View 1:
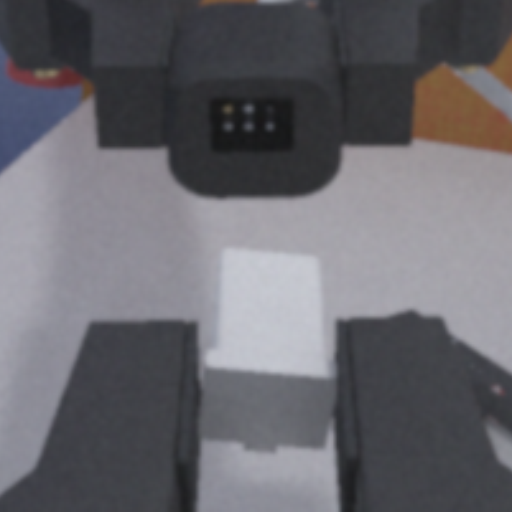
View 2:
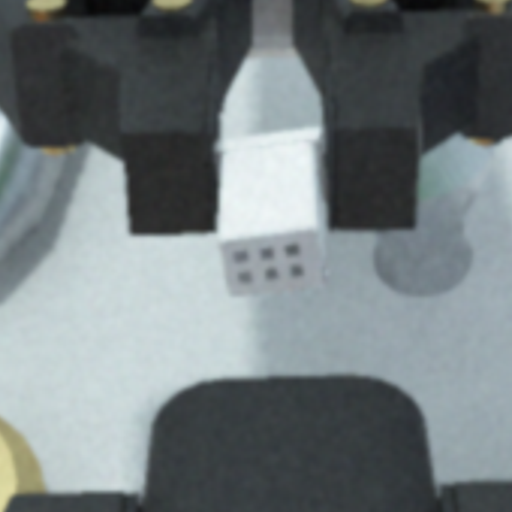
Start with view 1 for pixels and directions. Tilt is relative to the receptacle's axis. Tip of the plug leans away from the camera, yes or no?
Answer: Yes

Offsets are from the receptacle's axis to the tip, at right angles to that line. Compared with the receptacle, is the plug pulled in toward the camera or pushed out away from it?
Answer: Pushed out

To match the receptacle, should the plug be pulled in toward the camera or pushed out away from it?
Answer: Pulled in

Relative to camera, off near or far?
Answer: Far

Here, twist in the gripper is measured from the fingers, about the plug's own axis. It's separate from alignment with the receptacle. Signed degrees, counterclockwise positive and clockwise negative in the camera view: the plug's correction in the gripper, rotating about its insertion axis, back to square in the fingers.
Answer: 8°

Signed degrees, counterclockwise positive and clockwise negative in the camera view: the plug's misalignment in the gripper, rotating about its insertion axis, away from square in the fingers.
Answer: -8°

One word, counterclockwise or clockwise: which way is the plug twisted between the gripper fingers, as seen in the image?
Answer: clockwise

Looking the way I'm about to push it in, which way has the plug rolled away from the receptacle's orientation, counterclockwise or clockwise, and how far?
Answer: Clockwise, 8°.

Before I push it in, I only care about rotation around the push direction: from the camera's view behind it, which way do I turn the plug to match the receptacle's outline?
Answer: Counterclockwise

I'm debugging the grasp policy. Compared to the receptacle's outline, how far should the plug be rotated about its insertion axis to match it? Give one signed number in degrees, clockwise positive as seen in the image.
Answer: -8°

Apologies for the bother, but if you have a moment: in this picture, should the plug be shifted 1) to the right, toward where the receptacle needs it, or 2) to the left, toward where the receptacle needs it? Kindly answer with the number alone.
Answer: 2

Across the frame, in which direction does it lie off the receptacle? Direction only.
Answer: right
